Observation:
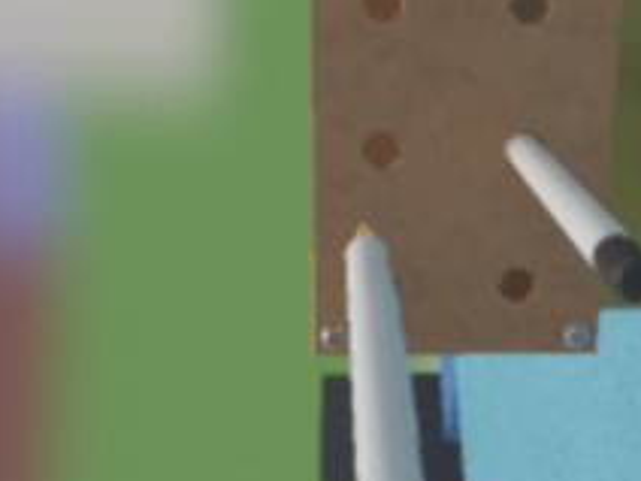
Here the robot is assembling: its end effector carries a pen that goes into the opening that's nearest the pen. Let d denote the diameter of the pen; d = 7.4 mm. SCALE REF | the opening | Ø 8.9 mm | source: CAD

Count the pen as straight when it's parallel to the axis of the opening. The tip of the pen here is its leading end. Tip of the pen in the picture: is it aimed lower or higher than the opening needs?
higher
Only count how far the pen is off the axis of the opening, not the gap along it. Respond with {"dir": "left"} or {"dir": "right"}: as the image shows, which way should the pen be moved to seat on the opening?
{"dir": "right"}
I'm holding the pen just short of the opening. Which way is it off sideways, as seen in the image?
Left.
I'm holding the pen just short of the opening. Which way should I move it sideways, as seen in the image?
Right.
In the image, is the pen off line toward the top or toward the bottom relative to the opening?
Toward the bottom
